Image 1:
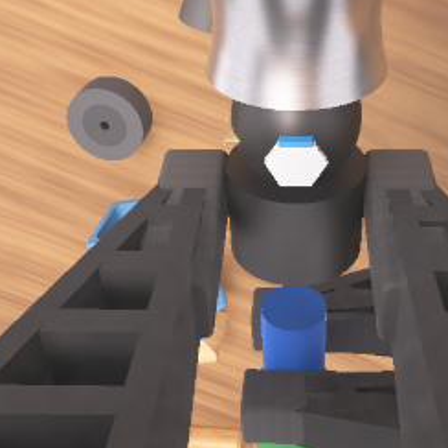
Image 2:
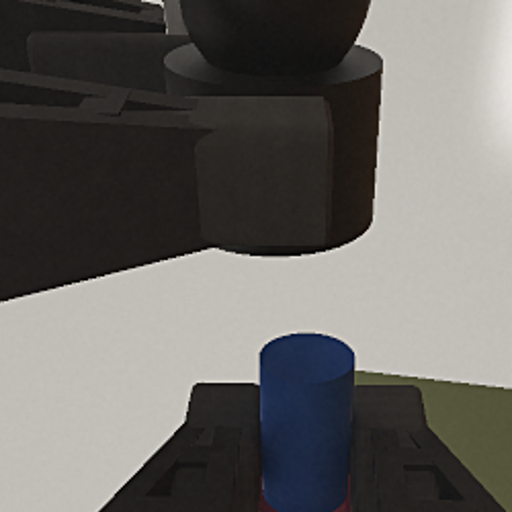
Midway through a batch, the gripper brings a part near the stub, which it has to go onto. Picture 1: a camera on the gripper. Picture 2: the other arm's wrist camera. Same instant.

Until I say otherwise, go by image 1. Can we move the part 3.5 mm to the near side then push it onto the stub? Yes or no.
No. That move goes the wrong way. Shift the part 3.5 mm to the far side. Then slide it straight on.
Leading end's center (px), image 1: [295, 243]
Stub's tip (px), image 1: [293, 307]
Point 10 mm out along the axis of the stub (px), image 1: [294, 263]
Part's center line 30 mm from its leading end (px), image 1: [296, 67]
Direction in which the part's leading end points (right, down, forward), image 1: [0.01, 0.80, 0.60]
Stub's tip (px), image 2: [307, 356]
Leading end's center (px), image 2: [276, 216]
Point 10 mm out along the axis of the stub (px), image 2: [308, 278]
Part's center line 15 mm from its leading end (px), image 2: [274, 59]
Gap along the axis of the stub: 17.2 mm
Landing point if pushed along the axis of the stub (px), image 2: [277, 358]
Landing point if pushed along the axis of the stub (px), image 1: [295, 321]
